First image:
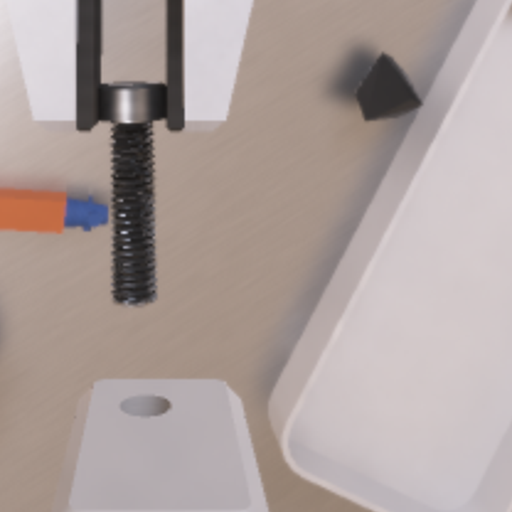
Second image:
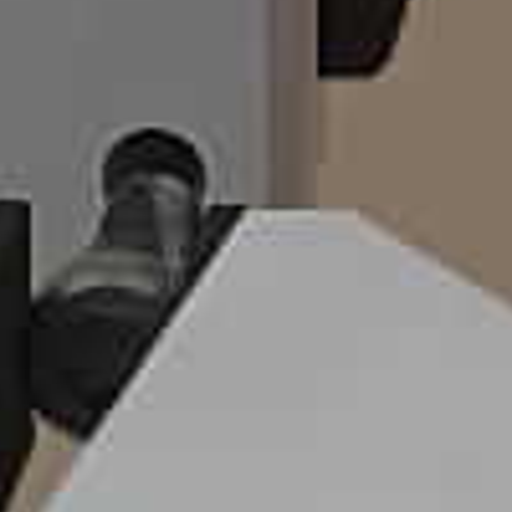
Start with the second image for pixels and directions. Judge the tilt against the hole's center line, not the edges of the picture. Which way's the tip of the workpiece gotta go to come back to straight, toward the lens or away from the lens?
Toward

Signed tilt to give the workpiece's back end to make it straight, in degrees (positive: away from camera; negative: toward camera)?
+2°

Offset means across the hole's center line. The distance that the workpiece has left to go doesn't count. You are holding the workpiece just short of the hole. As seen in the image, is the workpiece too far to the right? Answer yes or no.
Yes

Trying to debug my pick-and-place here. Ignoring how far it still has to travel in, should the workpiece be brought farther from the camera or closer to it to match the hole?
Farther

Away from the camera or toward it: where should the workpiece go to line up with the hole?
Away from it
